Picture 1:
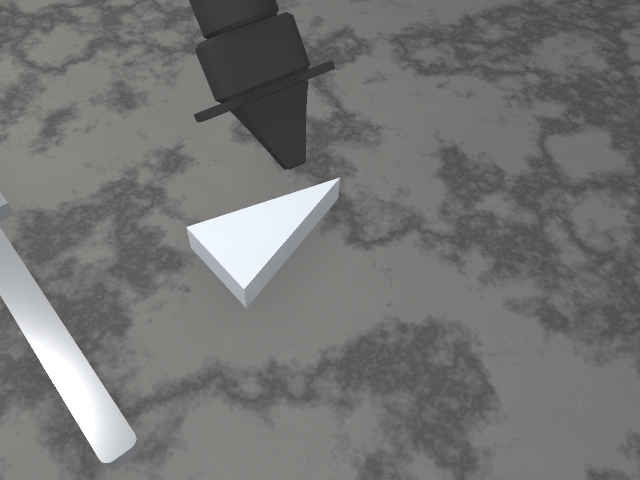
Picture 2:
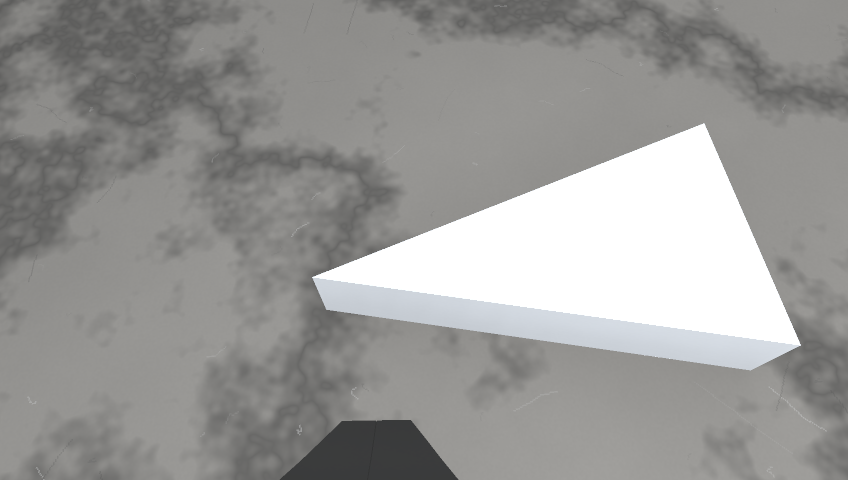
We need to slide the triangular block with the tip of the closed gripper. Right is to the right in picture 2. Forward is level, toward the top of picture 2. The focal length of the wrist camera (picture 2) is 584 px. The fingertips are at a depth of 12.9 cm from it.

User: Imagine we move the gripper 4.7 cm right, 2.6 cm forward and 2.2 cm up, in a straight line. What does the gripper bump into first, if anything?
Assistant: Nothing

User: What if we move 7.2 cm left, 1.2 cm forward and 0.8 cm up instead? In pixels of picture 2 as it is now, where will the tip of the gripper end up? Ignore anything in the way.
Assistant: (44, 372)

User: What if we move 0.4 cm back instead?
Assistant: (376, 450)
